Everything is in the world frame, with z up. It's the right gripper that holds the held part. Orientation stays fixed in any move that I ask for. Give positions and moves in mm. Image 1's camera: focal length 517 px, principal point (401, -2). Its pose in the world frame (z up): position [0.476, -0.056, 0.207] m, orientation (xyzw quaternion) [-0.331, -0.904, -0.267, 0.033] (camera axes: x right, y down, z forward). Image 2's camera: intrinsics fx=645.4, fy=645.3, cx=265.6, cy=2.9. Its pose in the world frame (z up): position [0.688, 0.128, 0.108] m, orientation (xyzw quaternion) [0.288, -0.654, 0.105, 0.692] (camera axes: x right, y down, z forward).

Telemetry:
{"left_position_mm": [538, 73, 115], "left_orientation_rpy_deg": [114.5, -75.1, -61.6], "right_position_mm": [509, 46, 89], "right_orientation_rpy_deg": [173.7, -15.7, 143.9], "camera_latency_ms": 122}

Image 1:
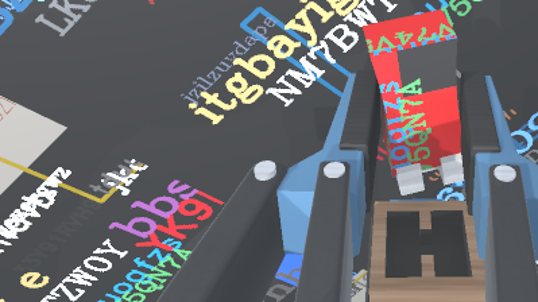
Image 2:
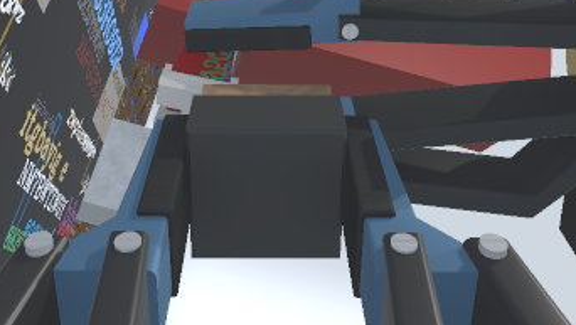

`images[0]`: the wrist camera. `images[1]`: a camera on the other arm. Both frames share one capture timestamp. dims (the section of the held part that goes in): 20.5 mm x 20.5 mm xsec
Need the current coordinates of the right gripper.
[509, 46, 89]
